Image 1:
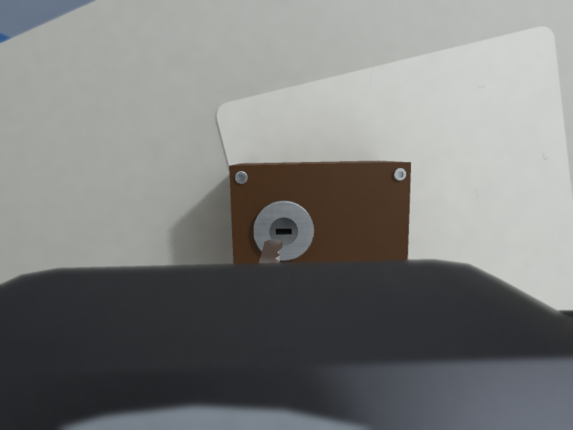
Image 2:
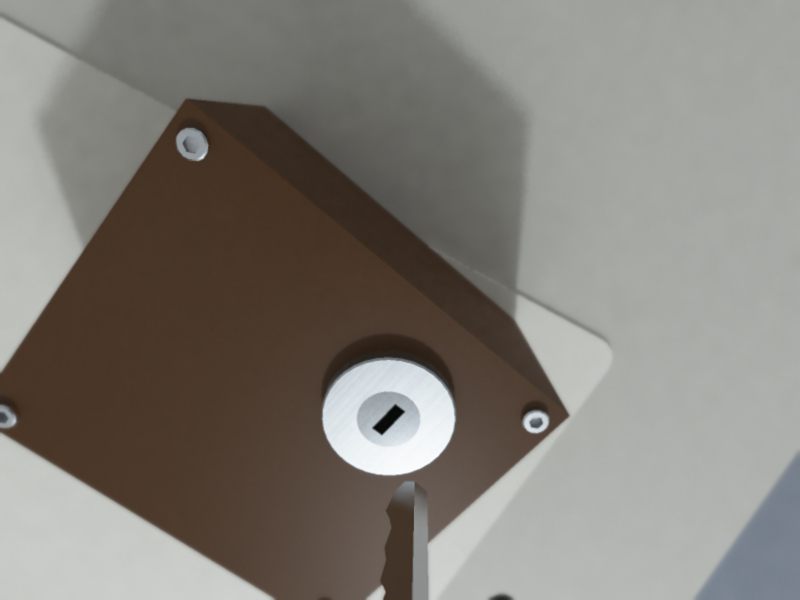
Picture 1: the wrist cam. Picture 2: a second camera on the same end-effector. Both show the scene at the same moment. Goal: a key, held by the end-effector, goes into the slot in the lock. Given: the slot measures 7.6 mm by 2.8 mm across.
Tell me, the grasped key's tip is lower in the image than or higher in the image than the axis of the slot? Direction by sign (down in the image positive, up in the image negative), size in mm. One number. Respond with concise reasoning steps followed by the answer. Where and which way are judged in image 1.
Leading end at x=274, y=242, slot at x=283, y=231
Gap along the axis ≈ 24.9 mm
Pushed straight in, it lands at x=275, y=229
Its miss has a component of 1.8 px up in the image
Scale that way ≈ 2.12 px/mm
Offset = 1.8 / 2.12 = 0.8 mm
=> -0.8

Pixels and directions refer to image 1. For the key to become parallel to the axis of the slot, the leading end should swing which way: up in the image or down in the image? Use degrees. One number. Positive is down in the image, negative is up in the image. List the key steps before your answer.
Leading end at x=274, y=242
20 mm back along its center line: x=271, y=260
If it were straight, that would be at x=274, y=255
The difference has a component of 5.7 px down in the image
At about 2.82 px/mm, that's 5.7 / 2.82 = 2.0 mm
Its rear end leans asin(2.0 / 20) = 6° that way, so its leading end points up in the image
=> 6

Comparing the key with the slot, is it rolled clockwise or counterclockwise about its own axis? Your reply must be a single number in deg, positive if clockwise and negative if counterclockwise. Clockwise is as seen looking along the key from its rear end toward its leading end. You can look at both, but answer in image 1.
0

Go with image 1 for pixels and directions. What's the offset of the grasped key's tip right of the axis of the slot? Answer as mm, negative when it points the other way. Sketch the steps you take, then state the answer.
Leading end at x=274, y=242, slot at x=283, y=231
Gap along the axis ≈ 24.9 mm
Pushed straight in, it lands at x=275, y=229
Its miss has a component of 8.6 px left
Scale that way ≈ 2.16 px/mm
Offset = 8.6 / 2.16 = 4.0 mm
=> -4.0

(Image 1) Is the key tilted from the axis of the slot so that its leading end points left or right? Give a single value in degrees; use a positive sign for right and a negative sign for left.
3

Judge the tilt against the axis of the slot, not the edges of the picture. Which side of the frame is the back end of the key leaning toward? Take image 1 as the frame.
Left
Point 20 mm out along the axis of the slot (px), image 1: x=284, y=241
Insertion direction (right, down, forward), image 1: [-0.02, -0.16, 0.99]
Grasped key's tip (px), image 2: x=405, y=490
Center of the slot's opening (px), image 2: x=388, y=419
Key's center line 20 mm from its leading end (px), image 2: x=401, y=584
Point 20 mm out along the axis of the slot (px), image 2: x=386, y=483
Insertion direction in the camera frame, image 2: [0.00, -0.33, 0.94]
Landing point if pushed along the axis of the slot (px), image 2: x=404, y=409
